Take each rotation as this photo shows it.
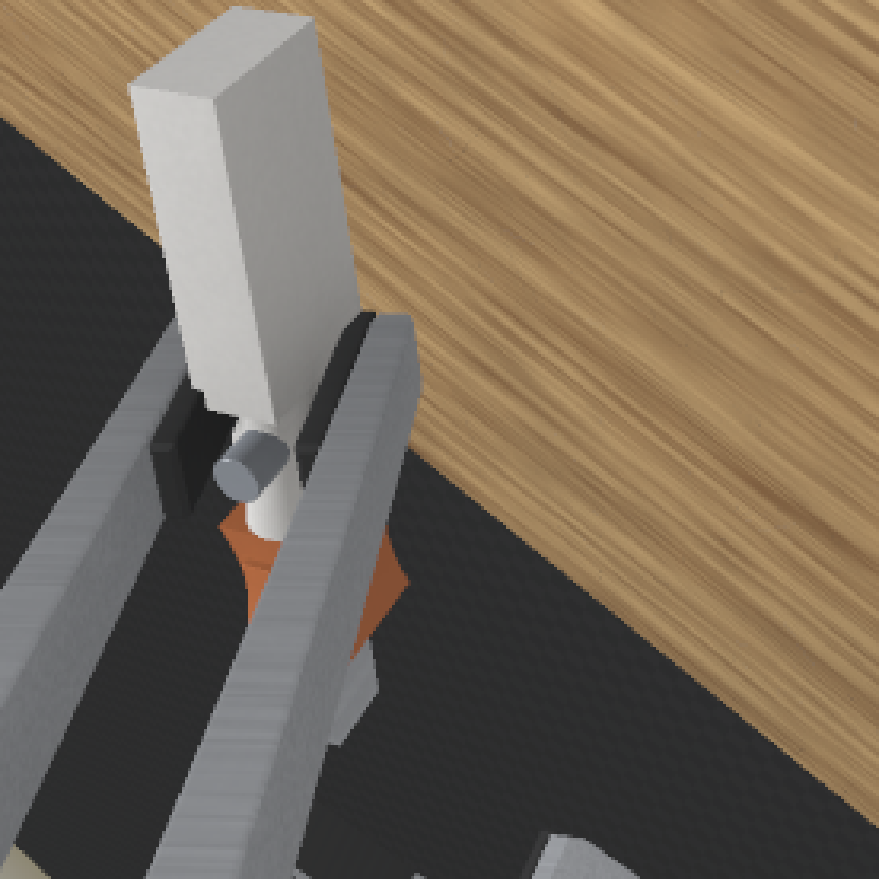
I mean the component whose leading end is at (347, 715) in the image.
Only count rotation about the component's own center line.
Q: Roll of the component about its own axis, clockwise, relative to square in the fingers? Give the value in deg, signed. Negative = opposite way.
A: 18
